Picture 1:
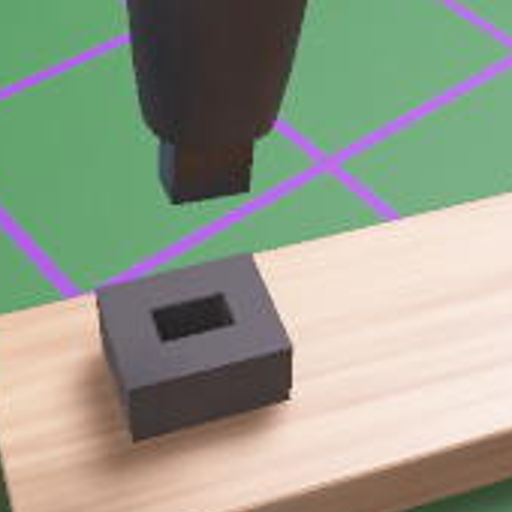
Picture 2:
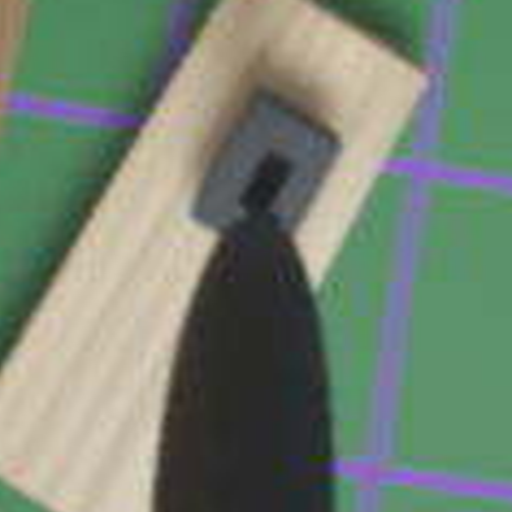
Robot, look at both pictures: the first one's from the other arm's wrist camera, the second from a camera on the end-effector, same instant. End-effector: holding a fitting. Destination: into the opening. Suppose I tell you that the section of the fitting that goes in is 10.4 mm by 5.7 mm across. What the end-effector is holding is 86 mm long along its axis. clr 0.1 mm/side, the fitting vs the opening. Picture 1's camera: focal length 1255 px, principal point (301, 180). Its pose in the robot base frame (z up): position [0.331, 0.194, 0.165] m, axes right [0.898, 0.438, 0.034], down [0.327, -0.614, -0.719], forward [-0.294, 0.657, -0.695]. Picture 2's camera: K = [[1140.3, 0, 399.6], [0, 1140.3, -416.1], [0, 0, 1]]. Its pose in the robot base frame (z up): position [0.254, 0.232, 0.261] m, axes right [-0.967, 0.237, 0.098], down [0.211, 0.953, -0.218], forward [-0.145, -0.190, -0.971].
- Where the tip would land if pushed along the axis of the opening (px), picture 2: (255, 188)
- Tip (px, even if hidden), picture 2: (251, 237)
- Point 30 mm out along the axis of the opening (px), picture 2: (263, 237)
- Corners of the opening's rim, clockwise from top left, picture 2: (268, 148), (295, 164), (265, 219), (237, 202)
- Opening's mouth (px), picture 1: (192, 317)

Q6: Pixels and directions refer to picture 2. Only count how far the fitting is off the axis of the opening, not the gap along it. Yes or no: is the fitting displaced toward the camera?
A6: No

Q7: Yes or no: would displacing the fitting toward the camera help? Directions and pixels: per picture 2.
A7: Yes
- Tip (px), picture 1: (203, 186)
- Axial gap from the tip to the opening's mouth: 26.7 mm
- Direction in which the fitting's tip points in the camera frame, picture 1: [-0.10, 0.79, 0.61]
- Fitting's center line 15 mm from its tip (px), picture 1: (210, 88)
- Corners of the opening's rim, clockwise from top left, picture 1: (150, 310), (221, 293), (234, 323), (161, 341)
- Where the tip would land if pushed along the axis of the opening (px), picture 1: (207, 321)

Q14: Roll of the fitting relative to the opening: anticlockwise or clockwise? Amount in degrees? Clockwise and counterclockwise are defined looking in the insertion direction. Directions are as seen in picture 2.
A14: 2.3° anticlockwise

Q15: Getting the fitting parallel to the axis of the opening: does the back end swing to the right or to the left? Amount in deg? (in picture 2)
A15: 1.4° left

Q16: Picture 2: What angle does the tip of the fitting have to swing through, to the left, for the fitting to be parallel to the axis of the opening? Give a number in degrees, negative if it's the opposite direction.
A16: -1.4

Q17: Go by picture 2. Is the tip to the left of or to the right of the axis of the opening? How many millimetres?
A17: 2.0 mm left

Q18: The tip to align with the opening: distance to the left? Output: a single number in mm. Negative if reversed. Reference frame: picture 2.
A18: -2.0

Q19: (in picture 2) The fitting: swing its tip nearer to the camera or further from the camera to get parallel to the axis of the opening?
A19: Further
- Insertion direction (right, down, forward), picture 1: [-0.03, 0.72, 0.69]
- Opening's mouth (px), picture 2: (266, 183)
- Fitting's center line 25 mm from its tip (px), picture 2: (248, 321)

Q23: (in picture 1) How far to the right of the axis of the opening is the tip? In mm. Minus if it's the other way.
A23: +2.1

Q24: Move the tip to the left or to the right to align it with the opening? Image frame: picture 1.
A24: Left

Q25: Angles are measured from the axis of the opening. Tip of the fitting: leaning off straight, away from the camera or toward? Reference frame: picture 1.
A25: Toward

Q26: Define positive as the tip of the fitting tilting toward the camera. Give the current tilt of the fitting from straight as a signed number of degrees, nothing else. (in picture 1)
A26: 6.0
